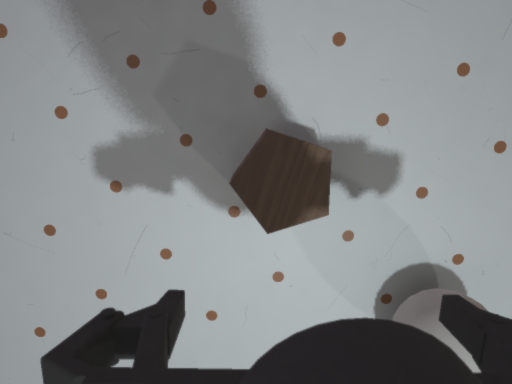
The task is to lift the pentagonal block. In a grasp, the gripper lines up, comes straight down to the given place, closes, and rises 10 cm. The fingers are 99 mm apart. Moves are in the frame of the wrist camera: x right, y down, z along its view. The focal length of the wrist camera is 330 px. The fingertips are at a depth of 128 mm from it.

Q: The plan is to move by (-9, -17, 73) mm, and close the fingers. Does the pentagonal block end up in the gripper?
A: No

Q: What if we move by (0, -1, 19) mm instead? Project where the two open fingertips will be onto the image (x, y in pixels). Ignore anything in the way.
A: (194, 286) and (416, 289)

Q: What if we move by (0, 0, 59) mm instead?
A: (207, 268) and (382, 271)

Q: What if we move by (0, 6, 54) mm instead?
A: (206, 280) and (385, 283)

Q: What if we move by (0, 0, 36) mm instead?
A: (200, 278) and (400, 282)

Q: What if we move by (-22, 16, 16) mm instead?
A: (142, 328) and (369, 331)

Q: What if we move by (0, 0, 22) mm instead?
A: (195, 286) and (413, 290)
